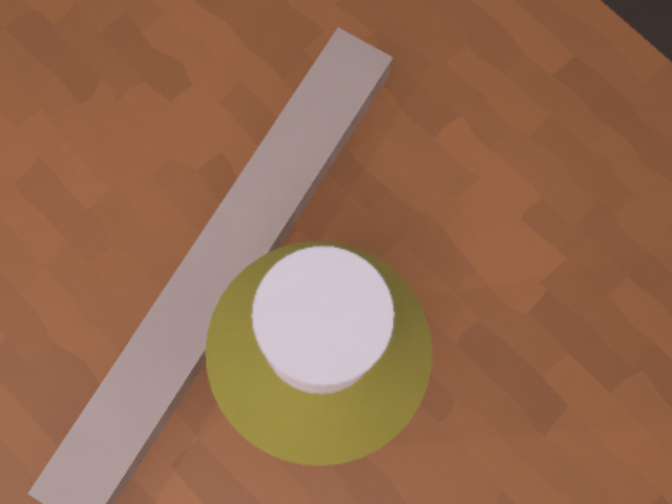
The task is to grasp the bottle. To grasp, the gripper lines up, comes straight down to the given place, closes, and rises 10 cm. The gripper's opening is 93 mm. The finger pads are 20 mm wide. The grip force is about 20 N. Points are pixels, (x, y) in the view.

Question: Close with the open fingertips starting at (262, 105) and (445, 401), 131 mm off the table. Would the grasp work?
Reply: No.
